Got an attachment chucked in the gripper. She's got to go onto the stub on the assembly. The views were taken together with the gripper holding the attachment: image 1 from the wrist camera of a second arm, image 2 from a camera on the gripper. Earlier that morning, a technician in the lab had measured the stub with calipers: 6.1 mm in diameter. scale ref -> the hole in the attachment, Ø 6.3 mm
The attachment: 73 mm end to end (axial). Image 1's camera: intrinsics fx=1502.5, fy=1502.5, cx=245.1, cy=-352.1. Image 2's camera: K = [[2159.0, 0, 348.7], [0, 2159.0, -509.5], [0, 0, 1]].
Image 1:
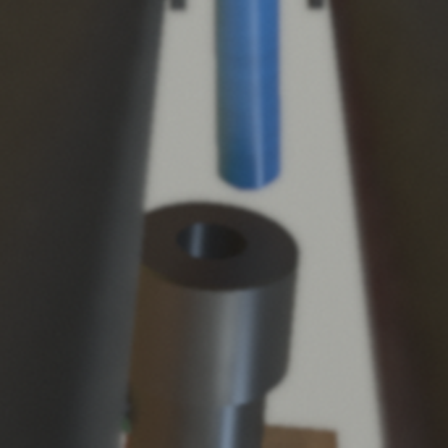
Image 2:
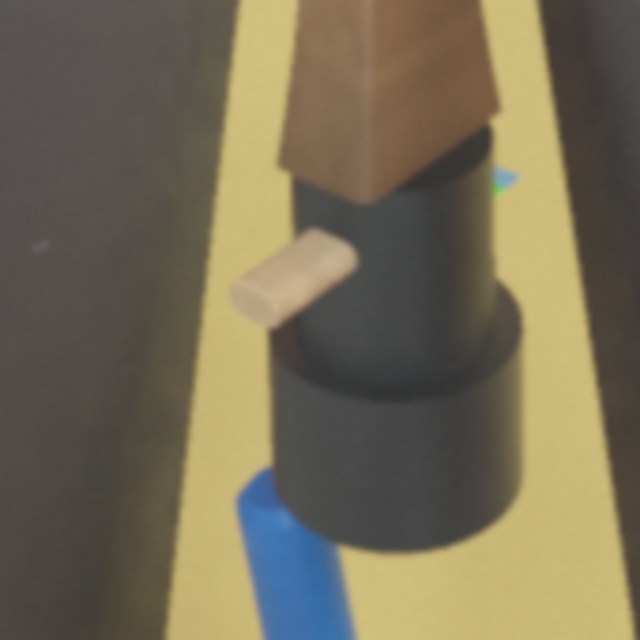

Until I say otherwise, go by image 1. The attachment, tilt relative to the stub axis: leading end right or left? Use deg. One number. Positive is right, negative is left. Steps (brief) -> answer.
Leading end at [211, 241]
10 mm back along its center line: [202, 348]
If it were straight, that would be at [213, 341]
The difference has a component of 11.1 px left
At about 11.25 px/mm, that's 11.1 / 11.25 = 1.0 mm
Its rear end leans asin(1.0 / 10) = 6° that way, so its leading end points right
Answer: 6

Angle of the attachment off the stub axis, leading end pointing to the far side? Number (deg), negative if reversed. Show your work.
Leading end at [211, 241]
10 mm back along its center line: [202, 348]
If it were straight, that would be at [213, 341]
The difference has a component of 8.0 px to the near side
At about 7.42 px/mm, that's 8.0 / 7.42 = 1.1 mm
Its rear end leans asin(1.1 / 10) = 6° that way, so its leading end points to the far side
Answer: 6

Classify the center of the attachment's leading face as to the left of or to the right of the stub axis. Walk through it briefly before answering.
Leading end at [211, 241], stub at [248, 178]
Gap along the axis ≈ 1.5 mm
Pushed straight on, it lands at [211, 225]
Its miss has a component of 37.8 px left
Scale that way ≈ 11.1 px/mm
Offset = 37.8 / 11.1 = 3.4 mm
Answer: Left

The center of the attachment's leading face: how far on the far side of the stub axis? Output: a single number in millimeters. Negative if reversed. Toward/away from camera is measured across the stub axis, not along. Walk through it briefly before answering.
Image 1: leading end at [211, 241], stub at [248, 178]
Image 2: leading end at [397, 469], stub at [279, 485]
Let g be the gap along the axis, d the offset away from image 1's camera, and s the offset to the right in image 1
s ≈ -3.4 mm
In image 1 it looks 5.2 mm out along the axis: 0.85 g - 0.52 d - 0.01 s = 5.2
In image 2 it looks -0.8 mm out along the axis: 0.8 g + 0.46 d - 0.39 s = -0.8
Solving: g = 1.6 mm, d = -7.4 mm
Answer: -7.4
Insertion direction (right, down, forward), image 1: [-0.01, -0.98, -0.21]
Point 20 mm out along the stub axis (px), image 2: [223, 206]
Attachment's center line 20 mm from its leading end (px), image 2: [392, 179]
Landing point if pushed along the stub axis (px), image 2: [401, 491]

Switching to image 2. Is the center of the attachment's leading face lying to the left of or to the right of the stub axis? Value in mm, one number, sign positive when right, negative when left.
7.4

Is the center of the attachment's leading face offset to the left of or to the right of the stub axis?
Right
